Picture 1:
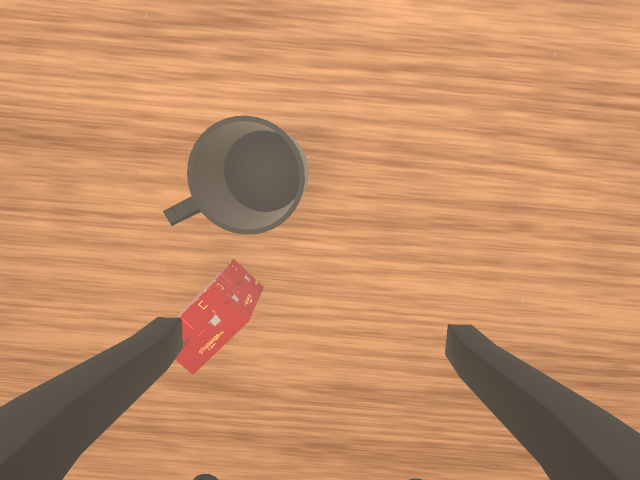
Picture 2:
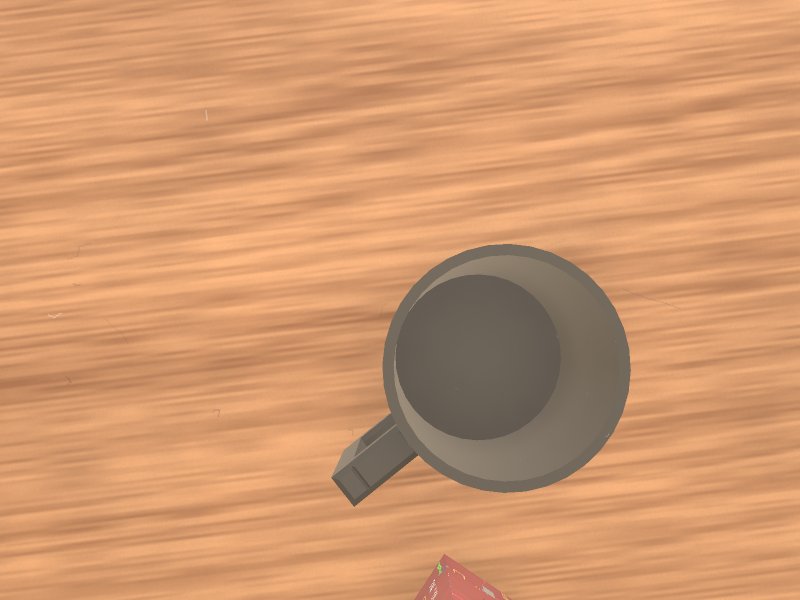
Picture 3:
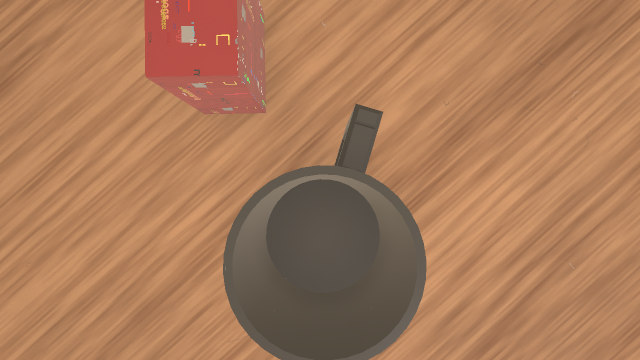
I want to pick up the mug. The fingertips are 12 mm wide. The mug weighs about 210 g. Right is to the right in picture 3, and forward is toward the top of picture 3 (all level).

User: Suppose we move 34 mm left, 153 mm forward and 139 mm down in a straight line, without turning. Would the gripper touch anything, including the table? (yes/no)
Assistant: no
